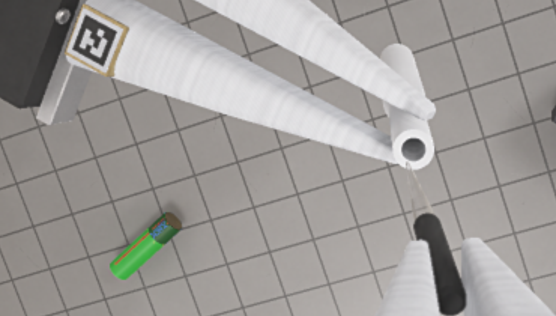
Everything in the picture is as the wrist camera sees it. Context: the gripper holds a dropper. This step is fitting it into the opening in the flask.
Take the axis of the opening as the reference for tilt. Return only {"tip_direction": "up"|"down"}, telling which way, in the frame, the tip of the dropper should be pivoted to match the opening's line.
{"tip_direction": "down"}
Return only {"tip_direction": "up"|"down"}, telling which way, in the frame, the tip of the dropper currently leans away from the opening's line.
{"tip_direction": "up"}
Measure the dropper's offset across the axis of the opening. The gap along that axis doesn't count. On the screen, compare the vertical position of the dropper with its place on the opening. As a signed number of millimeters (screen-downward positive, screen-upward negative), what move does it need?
+1 mm
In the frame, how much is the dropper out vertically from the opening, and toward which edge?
1 mm, toward the top edge
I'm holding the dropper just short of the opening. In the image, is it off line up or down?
up
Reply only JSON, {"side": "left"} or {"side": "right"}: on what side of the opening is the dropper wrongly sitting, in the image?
{"side": "left"}
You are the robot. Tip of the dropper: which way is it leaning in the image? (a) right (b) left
b
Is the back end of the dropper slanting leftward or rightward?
It slants rightward.
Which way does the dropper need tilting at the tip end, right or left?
Right
